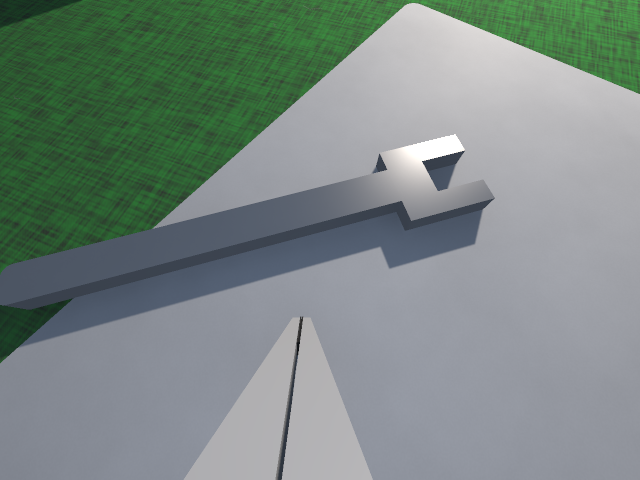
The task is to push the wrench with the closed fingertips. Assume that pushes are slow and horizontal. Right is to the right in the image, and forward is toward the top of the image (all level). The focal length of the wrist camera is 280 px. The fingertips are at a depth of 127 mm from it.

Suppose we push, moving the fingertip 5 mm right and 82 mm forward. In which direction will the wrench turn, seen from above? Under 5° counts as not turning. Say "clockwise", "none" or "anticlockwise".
anticlockwise

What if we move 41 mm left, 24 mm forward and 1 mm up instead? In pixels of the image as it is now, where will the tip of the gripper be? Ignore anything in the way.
(219, 270)

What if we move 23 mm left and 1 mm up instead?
(251, 322)

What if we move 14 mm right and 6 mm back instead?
(333, 336)
